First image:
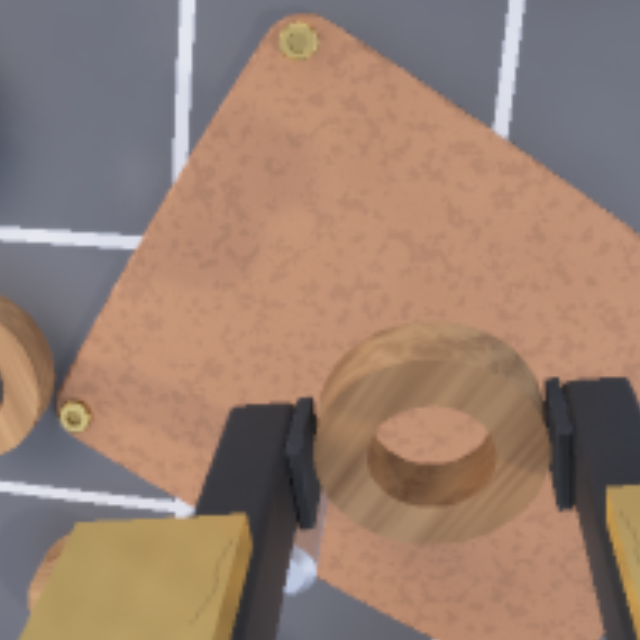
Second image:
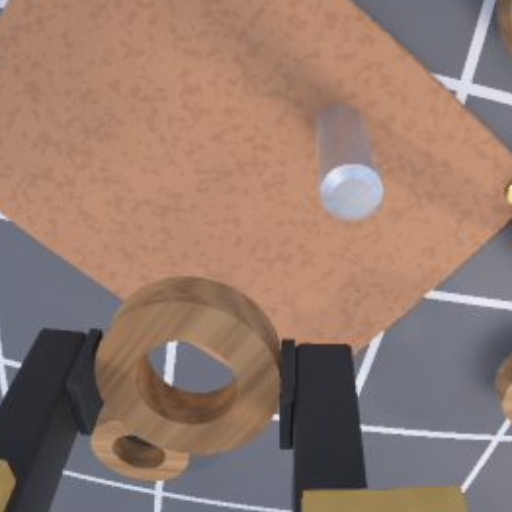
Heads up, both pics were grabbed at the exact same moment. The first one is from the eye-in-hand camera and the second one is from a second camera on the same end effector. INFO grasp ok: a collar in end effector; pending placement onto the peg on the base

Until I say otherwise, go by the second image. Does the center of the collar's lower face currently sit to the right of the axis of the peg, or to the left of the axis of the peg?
Left
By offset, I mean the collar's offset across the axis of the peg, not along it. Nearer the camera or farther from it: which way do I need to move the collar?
Nearer the camera.
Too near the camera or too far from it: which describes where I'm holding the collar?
Too far from it.
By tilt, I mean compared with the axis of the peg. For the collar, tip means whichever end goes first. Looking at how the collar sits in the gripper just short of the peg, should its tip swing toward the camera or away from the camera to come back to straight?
Its tip should swing 10° toward the camera.
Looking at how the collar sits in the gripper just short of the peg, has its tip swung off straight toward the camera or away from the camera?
Its tip has swung 10° away from the camera.
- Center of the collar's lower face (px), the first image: (431, 416)
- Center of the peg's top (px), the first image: (283, 575)
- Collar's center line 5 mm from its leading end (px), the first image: (431, 437)
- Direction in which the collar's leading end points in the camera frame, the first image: [-0.04, -0.56, 0.83]
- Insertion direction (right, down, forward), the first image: [-0.04, -0.41, 0.91]
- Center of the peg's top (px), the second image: (352, 197)
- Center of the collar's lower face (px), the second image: (193, 354)
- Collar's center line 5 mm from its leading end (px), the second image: (189, 369)
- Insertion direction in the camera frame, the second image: [0.00, -0.45, 0.89]
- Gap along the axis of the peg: 5.7 mm
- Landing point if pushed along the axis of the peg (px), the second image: (197, 334)
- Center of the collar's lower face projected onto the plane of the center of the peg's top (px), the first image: (431, 399)
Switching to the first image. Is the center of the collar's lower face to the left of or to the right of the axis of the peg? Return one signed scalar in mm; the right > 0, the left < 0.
19.4
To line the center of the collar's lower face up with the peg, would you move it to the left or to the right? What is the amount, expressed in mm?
19.4 mm left
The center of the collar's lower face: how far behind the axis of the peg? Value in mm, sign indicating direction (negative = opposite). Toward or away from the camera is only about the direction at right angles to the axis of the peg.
-36.0
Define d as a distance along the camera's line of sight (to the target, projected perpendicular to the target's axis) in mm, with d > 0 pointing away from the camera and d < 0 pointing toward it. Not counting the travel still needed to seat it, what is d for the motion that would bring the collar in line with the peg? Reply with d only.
36.0
